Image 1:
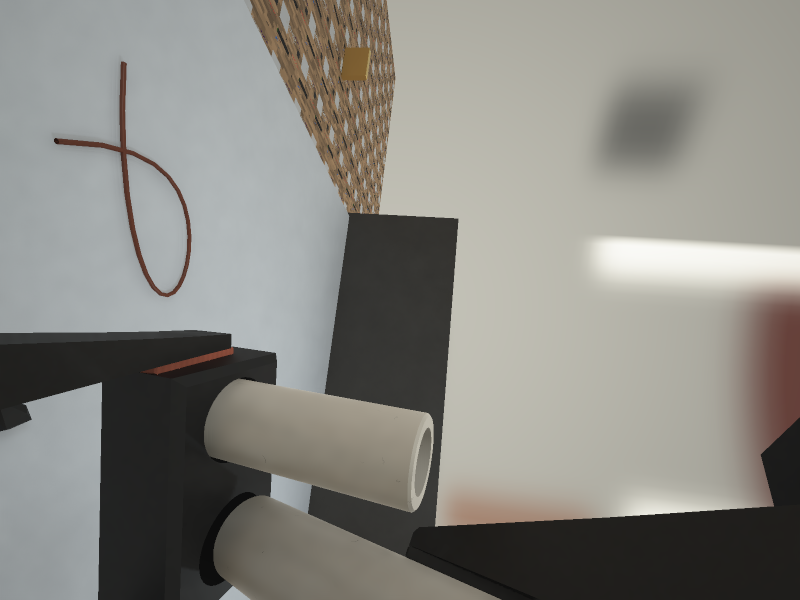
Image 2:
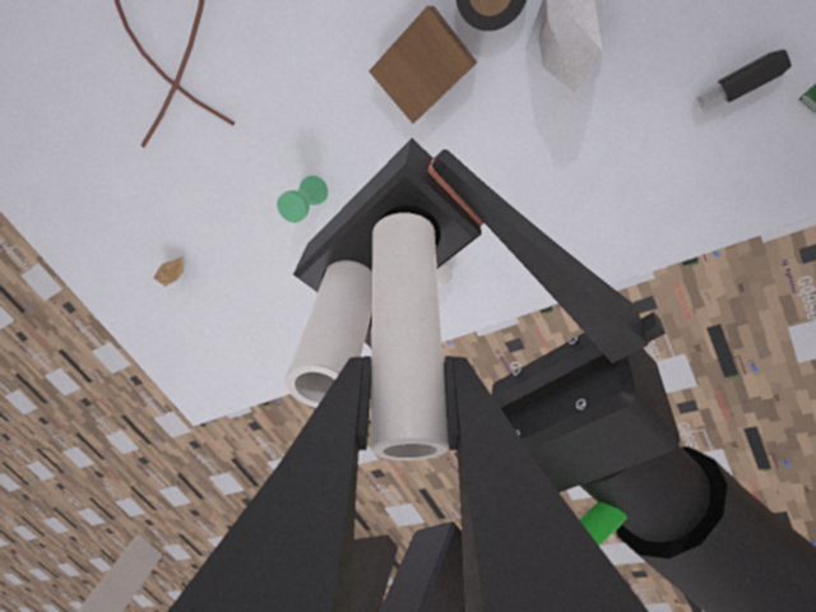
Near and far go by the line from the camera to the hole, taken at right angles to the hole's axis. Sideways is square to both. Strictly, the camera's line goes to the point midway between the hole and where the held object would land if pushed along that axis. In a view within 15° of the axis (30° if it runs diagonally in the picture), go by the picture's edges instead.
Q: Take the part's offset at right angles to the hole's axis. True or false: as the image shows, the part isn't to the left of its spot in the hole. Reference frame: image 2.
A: False
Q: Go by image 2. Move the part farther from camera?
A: Yes
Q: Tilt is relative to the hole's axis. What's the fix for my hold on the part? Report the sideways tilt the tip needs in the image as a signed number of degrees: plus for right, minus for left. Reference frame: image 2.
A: 10°
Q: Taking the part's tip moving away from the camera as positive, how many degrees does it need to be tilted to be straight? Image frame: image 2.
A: 18°
